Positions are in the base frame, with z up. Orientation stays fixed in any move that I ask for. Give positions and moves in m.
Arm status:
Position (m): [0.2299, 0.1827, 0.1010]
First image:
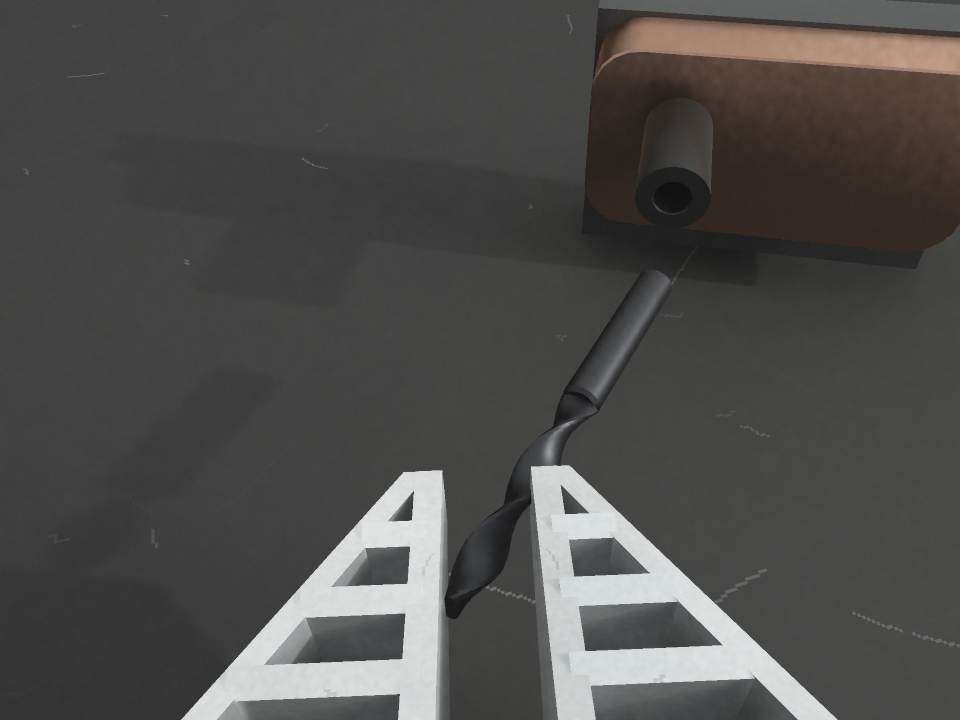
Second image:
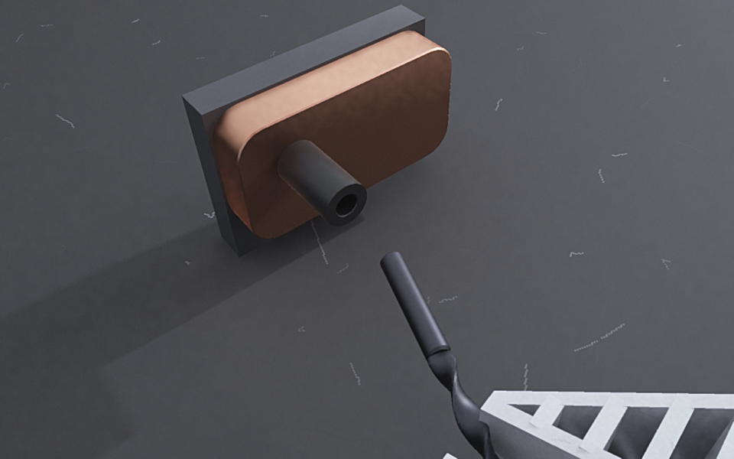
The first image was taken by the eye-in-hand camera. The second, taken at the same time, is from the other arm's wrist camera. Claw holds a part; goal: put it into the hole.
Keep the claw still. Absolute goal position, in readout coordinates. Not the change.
[0.2299, 0.1827, 0.1010]
